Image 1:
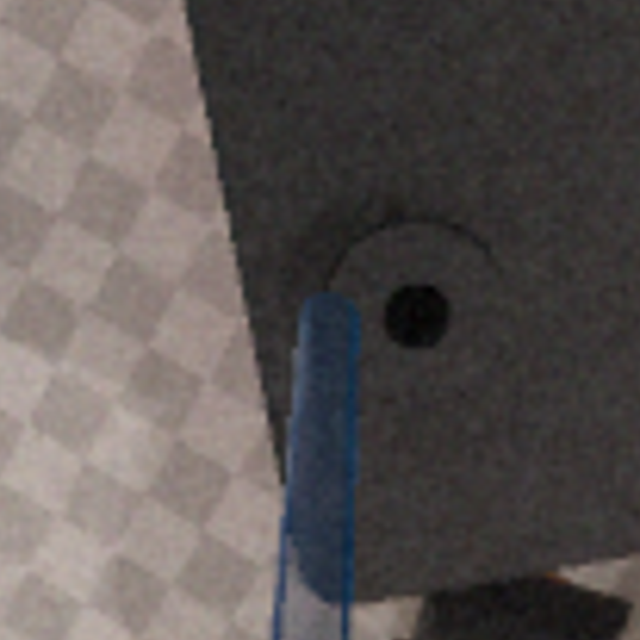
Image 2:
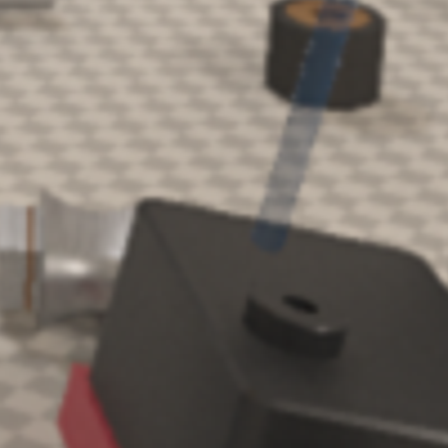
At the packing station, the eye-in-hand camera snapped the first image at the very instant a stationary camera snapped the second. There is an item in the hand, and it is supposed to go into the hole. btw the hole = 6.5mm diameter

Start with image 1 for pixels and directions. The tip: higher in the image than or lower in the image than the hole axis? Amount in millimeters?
higher, 1.3 mm
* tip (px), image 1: [329, 319]
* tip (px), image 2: [266, 243]
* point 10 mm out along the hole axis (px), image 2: [315, 250]
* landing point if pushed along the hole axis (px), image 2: [253, 288]
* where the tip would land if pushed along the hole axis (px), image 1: [329, 302]
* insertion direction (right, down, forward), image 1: [0.04, -0.28, 0.96]
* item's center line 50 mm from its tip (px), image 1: [314, 569]
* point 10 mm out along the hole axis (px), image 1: [421, 338]
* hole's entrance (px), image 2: [300, 304]
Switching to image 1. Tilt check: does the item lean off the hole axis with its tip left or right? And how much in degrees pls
right, 1 degree
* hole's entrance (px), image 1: [417, 316]
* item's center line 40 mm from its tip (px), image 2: [327, 40]
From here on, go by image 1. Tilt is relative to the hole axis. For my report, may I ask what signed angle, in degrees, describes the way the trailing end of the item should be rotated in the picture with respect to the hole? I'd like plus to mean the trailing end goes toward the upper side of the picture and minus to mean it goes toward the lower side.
+9°
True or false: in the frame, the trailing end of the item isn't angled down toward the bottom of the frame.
False
